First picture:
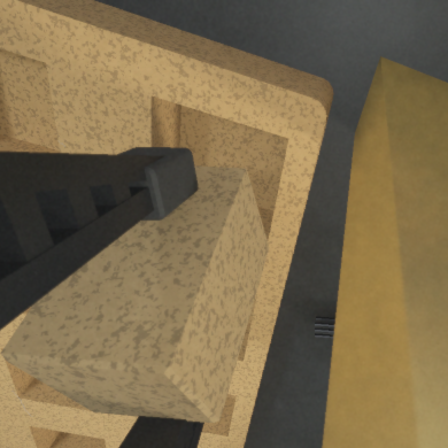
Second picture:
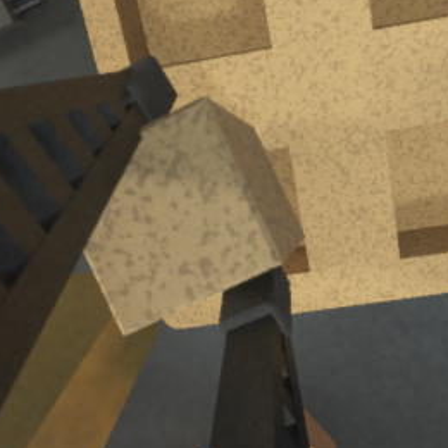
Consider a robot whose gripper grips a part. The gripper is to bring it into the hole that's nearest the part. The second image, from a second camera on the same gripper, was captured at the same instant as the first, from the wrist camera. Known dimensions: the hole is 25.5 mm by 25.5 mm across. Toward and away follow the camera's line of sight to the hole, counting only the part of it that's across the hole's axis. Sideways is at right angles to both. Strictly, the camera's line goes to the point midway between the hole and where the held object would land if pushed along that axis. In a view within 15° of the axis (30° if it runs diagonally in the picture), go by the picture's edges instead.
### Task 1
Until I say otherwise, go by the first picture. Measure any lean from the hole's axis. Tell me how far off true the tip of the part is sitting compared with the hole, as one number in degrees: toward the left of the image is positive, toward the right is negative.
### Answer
7.8°

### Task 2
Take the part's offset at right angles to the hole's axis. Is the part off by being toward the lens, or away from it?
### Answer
Away from the lens, 4 mm.

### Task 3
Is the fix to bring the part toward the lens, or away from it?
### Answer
Toward the lens, 4 mm.

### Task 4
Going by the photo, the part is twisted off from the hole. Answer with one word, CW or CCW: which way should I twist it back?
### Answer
CW

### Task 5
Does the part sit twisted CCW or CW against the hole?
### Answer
It sits twisted 16.8° CCW.

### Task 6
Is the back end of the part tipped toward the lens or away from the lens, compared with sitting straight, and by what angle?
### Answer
Away from the lens, 14.1°
